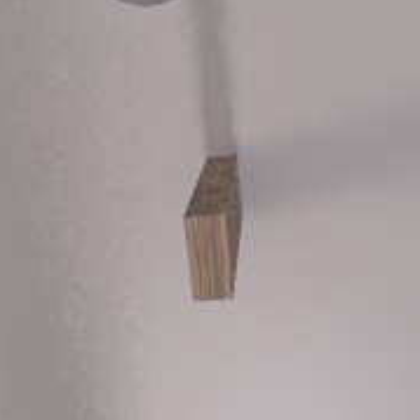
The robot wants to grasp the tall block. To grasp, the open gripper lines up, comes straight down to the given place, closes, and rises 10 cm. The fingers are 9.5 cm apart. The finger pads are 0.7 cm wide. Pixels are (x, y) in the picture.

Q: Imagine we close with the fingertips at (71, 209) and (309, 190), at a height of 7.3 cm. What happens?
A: It's held firmly, and lifts cleanly.
